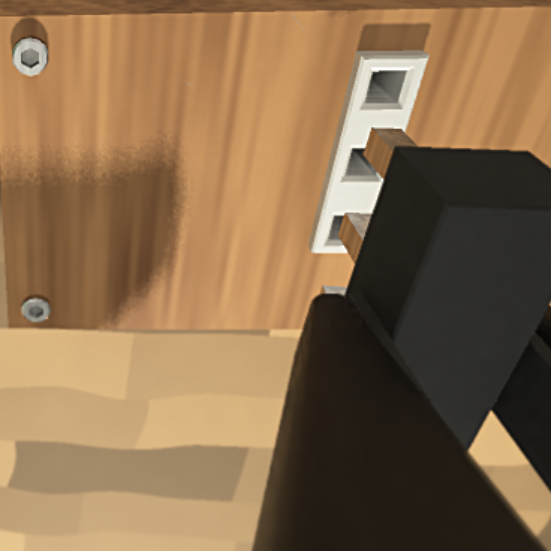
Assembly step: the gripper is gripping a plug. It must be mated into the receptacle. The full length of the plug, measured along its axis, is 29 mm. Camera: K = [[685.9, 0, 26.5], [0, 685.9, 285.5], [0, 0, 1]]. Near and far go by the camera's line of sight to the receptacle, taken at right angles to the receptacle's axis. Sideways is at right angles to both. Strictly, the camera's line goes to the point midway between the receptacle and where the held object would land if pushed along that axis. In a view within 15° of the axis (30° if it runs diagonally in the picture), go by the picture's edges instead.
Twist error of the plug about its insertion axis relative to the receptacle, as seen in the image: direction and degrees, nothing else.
clockwise 2°

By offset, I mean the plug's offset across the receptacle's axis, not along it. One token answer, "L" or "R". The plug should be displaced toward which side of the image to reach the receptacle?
R

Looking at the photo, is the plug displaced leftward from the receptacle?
Yes

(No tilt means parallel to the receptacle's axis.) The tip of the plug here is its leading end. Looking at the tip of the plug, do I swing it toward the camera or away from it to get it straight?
Toward

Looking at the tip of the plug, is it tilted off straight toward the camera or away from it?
Away

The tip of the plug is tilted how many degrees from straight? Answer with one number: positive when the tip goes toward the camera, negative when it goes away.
-2°
